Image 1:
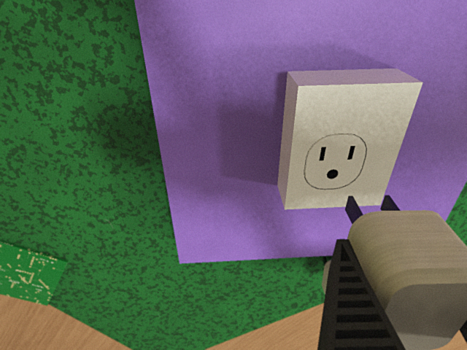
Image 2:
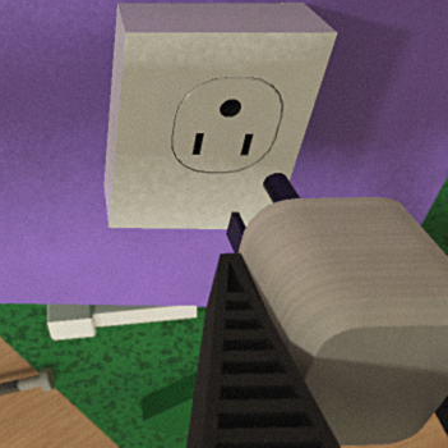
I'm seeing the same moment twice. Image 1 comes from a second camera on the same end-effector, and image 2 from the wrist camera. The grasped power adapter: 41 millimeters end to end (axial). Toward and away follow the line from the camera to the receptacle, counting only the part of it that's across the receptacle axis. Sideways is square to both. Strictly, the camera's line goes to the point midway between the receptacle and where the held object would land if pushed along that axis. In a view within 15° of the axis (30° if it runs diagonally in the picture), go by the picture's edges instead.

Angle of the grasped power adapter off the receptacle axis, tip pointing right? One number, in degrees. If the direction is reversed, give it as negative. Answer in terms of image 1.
2
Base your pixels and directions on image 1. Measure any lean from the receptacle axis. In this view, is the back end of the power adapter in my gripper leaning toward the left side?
Yes
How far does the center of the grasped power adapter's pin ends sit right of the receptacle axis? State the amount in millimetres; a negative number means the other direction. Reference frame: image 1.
-0.9
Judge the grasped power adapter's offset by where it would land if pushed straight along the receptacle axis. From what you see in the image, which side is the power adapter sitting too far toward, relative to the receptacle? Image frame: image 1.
The left
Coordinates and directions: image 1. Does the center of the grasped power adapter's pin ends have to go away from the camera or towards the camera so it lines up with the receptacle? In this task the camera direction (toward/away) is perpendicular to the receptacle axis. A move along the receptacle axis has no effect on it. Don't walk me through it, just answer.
Towards
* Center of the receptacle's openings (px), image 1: (334, 163)
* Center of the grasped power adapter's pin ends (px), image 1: (362, 212)
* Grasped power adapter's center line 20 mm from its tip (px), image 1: (387, 256)
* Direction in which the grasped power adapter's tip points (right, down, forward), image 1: [-0.01, -0.56, 0.83]
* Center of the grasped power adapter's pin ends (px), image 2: (267, 202)
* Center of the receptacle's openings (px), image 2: (226, 128)
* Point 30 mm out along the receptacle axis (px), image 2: (264, 205)
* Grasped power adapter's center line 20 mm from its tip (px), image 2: (309, 278)
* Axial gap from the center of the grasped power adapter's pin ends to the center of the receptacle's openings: 31.1 mm
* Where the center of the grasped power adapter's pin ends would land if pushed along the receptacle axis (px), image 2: (226, 122)
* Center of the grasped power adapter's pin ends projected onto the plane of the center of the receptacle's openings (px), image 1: (334, 166)
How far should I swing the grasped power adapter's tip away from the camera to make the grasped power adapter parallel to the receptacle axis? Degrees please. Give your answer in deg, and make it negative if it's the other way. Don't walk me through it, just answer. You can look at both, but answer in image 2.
1
